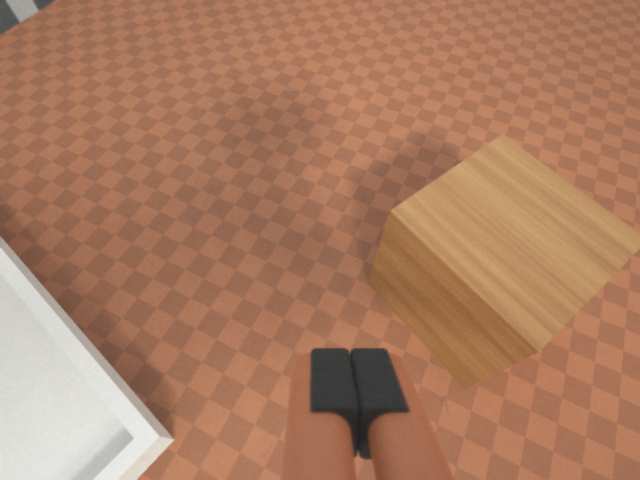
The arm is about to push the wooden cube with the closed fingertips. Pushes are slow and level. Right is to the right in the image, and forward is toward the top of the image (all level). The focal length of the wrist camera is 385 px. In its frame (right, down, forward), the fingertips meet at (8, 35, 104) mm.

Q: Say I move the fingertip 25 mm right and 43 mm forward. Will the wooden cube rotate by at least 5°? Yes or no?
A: Yes

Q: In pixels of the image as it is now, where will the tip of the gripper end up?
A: (420, 235)

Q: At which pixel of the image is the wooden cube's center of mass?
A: (482, 265)
